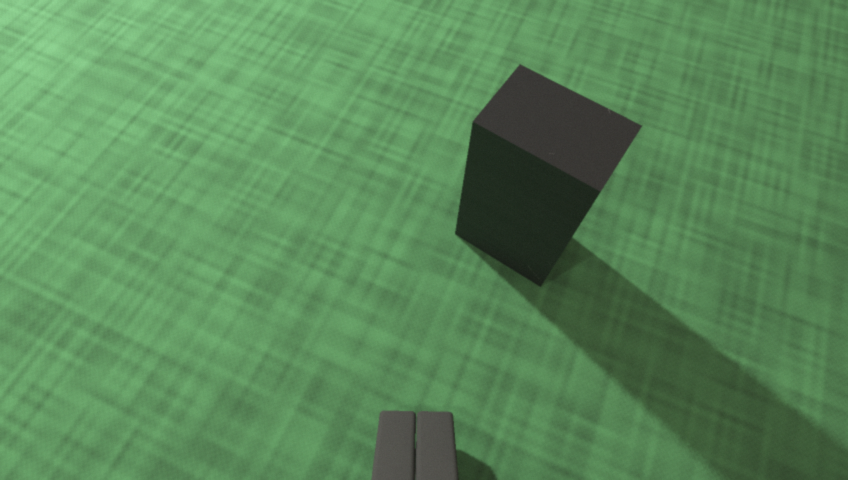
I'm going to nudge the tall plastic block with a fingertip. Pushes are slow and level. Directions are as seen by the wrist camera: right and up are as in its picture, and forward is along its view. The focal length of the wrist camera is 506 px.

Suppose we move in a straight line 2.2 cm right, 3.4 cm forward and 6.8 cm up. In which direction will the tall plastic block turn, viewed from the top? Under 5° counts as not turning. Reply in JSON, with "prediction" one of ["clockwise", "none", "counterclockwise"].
{"prediction": "clockwise"}
